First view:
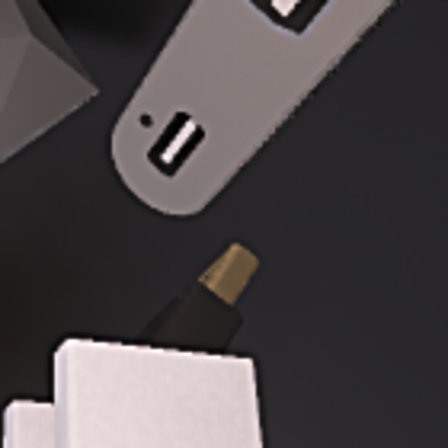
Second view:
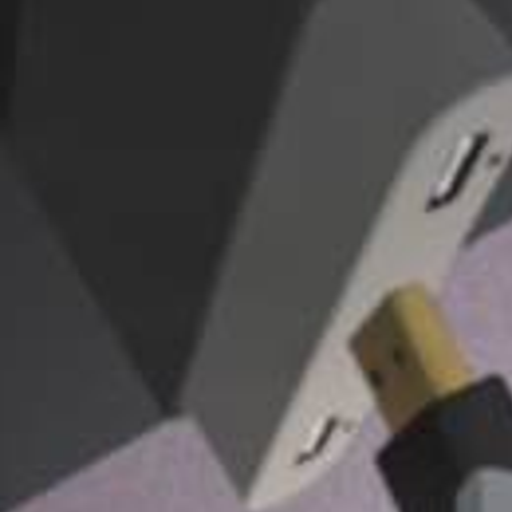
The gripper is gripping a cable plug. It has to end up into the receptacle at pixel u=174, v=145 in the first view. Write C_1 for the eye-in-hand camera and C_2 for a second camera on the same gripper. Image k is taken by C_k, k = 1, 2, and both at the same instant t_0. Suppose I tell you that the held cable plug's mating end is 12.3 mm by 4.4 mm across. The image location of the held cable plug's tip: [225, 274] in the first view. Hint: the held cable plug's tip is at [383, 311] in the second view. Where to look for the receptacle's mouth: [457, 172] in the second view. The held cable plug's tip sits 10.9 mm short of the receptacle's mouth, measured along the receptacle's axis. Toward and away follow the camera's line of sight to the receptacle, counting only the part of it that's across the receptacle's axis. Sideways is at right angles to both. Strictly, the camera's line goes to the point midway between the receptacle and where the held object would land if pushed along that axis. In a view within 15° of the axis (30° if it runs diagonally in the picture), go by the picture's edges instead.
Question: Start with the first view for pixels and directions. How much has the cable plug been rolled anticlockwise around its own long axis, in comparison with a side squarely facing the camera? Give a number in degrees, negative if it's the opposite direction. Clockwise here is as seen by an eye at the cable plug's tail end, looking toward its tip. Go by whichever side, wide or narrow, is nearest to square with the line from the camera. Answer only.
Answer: -9
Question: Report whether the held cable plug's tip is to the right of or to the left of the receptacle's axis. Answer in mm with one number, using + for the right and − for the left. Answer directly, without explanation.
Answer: 17.4
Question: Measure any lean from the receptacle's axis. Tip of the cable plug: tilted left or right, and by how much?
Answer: Left by 4°
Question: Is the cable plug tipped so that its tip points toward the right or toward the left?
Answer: Its tip points toward the left.
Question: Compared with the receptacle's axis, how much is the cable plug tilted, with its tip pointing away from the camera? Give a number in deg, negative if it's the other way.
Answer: 9
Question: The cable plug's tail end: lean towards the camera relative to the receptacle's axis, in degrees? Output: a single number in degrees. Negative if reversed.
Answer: 9
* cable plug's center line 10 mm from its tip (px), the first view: [194, 320]
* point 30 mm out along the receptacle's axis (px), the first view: [43, 276]
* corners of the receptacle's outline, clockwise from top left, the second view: [459, 140], [495, 127], [456, 201], [421, 215]
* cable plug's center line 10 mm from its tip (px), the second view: [430, 405]
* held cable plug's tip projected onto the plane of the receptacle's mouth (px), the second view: [323, 226]
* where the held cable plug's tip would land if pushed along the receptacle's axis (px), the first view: [267, 226]
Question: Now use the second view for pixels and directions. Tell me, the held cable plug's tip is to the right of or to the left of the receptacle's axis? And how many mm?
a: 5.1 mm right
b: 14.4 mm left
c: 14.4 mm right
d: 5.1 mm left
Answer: b
